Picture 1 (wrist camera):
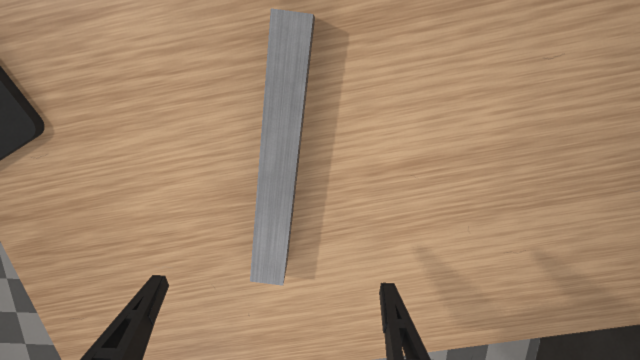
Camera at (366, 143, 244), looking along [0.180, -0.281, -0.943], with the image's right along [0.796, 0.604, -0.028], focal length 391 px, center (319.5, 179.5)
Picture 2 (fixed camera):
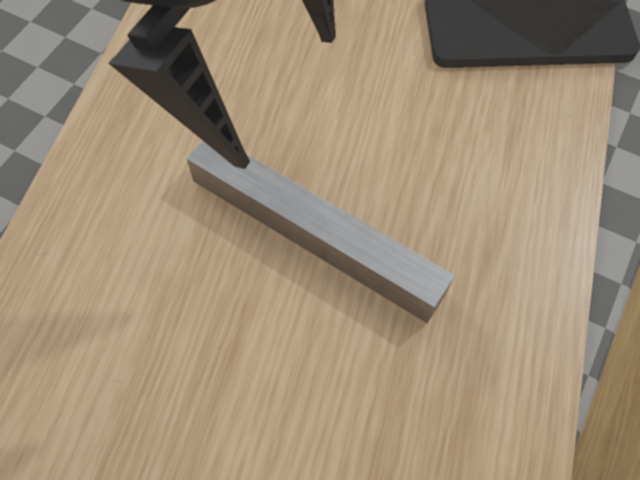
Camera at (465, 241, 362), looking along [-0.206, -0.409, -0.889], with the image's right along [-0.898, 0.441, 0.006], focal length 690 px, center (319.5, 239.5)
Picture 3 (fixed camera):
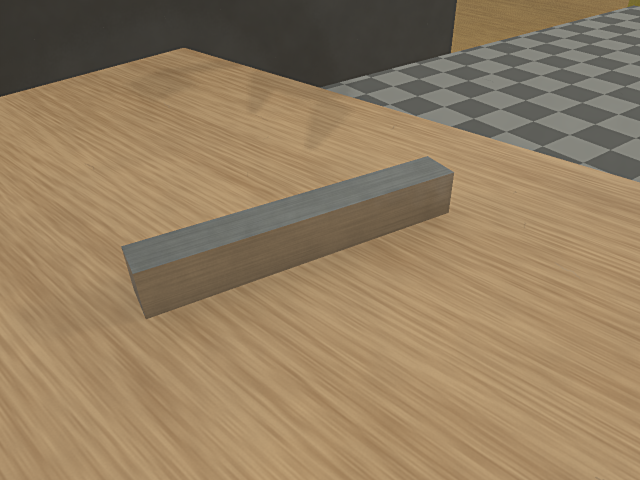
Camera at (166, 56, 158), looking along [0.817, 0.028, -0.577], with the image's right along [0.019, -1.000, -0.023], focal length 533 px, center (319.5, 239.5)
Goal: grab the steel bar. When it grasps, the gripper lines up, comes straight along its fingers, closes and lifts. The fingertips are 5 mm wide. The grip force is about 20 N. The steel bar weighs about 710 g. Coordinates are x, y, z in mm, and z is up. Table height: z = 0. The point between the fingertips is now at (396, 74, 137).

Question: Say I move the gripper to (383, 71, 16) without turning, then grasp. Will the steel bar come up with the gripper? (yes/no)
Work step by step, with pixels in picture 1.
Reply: Open fingertips: (225, 157) and (336, 160)
Their height above the table: 16 mm
Way in: clear.
The fingers overlap it by 11 mm from their tips.
Width at the pads: 22 mm
Once gripped, the pads press on it about 5° from head-on.
Weight: about 710 g
Center of mass: (280, 157)
The pads can hold that.
Answer: yes
